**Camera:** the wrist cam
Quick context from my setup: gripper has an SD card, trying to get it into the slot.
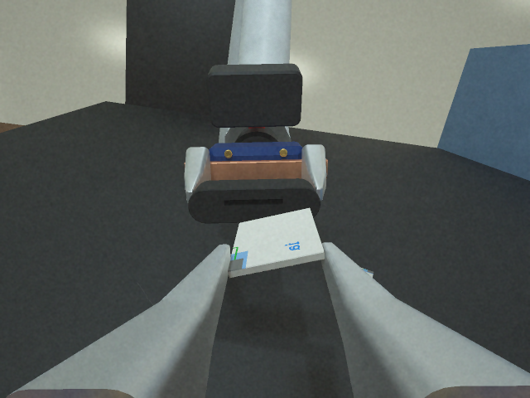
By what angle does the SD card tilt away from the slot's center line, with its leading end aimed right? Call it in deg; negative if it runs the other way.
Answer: 2
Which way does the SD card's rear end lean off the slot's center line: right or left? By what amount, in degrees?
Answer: left, 2°
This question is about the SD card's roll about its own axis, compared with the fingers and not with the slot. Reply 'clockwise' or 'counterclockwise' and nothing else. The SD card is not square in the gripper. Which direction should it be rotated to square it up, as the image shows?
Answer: clockwise
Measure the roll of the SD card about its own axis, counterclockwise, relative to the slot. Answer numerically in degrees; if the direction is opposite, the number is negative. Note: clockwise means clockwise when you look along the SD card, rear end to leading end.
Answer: 12
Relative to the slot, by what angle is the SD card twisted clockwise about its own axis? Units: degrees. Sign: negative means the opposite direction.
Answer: -12
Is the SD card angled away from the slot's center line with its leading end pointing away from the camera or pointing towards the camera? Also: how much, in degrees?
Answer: towards, 1°
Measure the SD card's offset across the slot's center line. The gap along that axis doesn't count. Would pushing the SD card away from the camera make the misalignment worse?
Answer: No
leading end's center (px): [274, 218]
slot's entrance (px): [253, 202]
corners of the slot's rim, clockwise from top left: [223, 200], [282, 198], [282, 204], [224, 205]
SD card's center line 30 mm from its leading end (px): [275, 261]
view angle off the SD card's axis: 21°
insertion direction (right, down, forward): [-0.01, -0.28, 0.96]
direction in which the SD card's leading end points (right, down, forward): [0.02, -0.30, 0.95]
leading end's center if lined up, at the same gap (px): [251, 226]
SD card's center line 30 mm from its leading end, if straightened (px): [279, 259]
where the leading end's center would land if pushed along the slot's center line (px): [272, 195]
